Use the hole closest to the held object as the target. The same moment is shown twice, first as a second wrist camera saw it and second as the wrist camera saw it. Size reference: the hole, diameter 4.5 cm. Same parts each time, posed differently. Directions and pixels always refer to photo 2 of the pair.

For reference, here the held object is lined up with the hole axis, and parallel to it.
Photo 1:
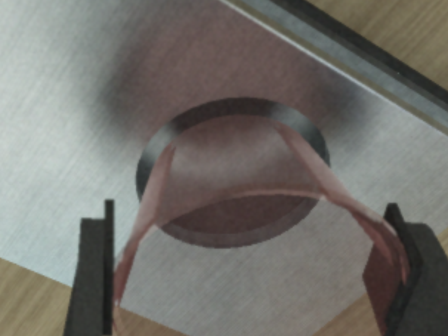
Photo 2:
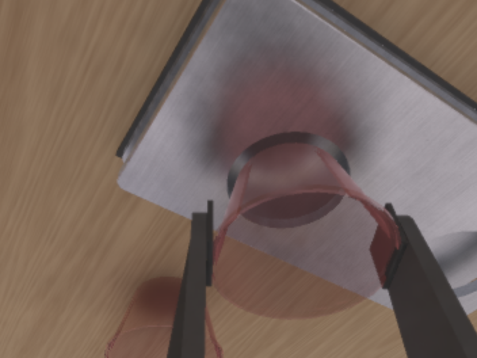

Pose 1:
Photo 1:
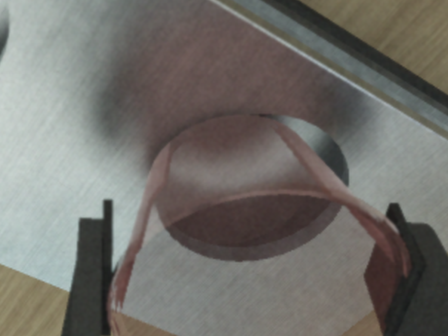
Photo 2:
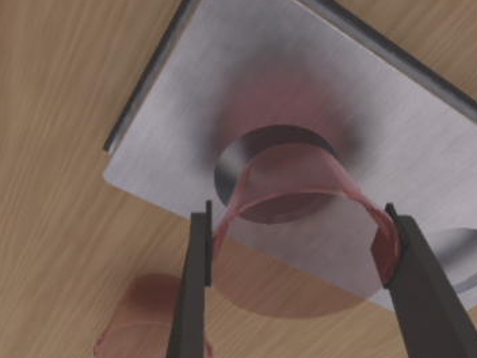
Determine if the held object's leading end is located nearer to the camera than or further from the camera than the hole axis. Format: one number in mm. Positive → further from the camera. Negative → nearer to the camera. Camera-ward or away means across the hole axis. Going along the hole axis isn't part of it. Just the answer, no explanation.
5
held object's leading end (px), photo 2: (289, 187)
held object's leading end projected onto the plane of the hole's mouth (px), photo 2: (289, 186)

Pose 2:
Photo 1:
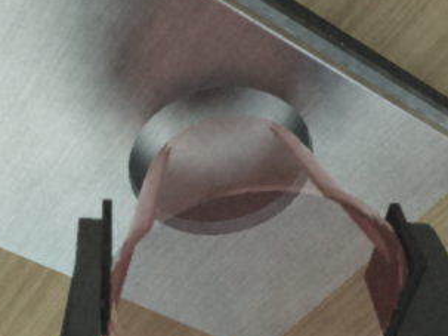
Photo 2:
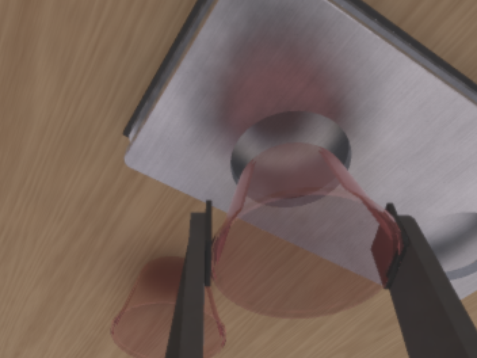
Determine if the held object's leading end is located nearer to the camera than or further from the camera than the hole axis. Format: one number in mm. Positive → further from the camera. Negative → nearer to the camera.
2
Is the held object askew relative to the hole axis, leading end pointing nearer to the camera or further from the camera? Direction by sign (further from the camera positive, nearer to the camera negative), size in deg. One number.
0
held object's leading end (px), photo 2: (291, 186)
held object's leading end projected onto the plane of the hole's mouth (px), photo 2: (288, 168)

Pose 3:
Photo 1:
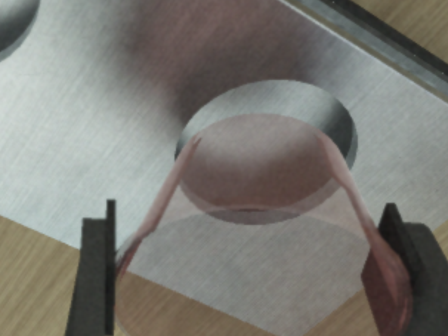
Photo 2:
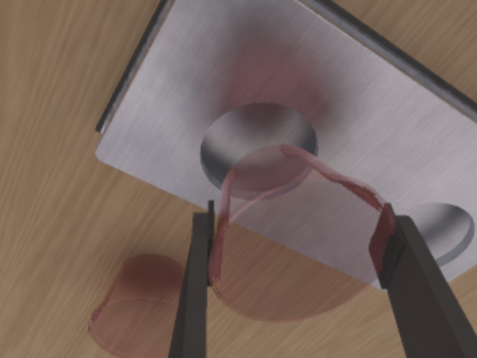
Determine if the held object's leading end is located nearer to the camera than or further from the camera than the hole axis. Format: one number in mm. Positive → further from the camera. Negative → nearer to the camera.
6
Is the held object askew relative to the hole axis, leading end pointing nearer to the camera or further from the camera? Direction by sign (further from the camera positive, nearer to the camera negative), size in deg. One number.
3
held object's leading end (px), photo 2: (272, 191)
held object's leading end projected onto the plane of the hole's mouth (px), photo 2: (268, 166)
